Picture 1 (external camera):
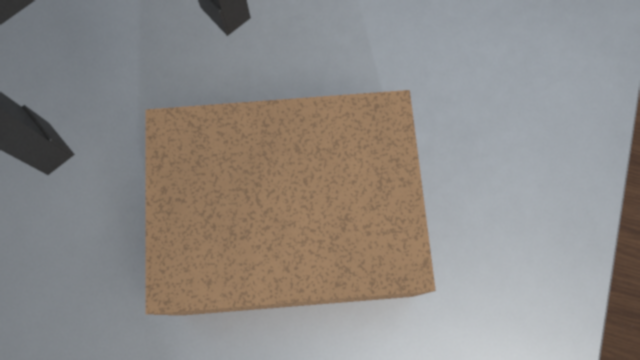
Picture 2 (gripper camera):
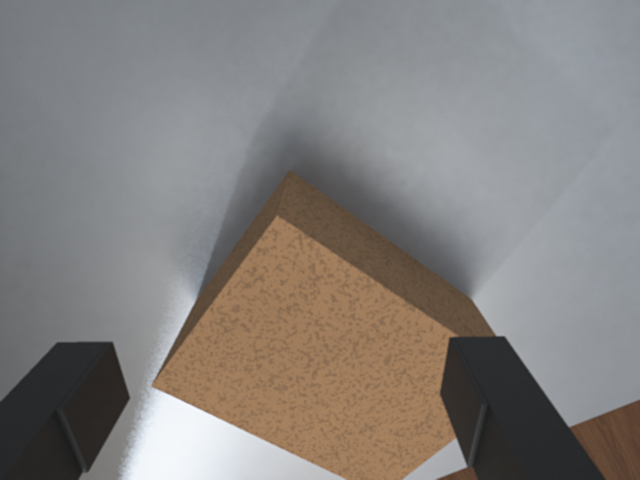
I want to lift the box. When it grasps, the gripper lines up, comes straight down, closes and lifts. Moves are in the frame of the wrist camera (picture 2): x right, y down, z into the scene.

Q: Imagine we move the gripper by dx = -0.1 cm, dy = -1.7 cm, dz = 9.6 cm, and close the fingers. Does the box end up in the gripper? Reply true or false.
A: false
